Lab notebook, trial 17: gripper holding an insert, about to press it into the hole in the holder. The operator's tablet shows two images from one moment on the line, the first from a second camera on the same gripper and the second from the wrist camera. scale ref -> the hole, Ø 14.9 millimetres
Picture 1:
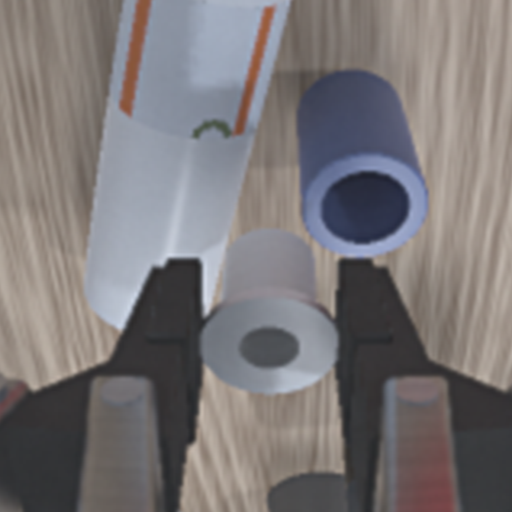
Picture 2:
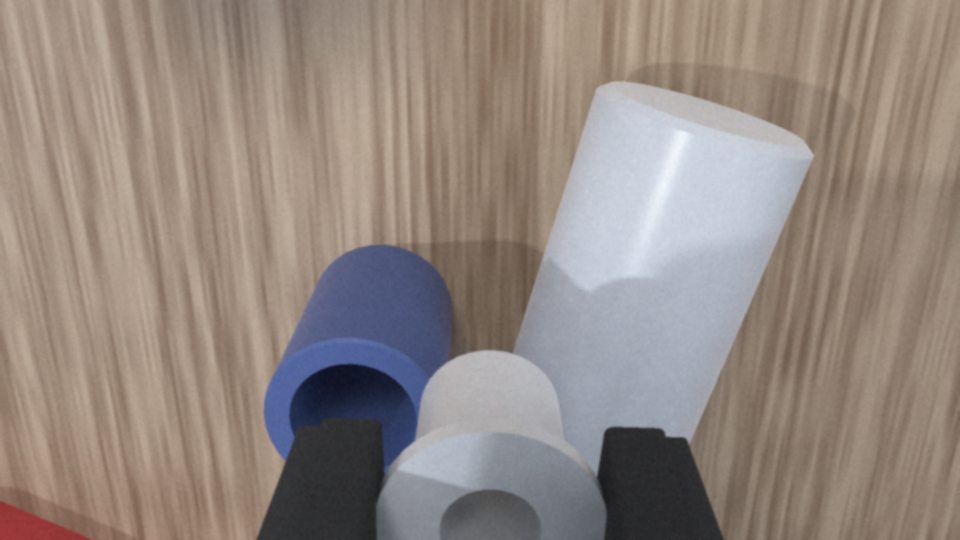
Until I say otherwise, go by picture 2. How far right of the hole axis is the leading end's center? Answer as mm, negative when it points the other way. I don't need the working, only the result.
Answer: 15
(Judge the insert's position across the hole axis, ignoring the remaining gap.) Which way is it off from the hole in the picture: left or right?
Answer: Right
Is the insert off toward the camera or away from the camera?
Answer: toward the camera
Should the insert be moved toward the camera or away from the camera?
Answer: away from the camera
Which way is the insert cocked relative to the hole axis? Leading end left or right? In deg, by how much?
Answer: 0.0 deg
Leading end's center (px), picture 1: (269, 264)
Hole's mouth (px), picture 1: (365, 208)
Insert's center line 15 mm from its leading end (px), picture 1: (269, 330)
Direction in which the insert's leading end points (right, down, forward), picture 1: [0.00, -0.50, 0.87]
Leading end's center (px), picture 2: (489, 412)
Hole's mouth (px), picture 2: (353, 419)
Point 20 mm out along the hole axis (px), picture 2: (321, 537)
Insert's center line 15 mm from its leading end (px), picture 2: (490, 503)
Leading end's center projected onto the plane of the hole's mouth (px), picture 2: (489, 379)
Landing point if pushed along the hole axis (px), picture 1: (269, 238)
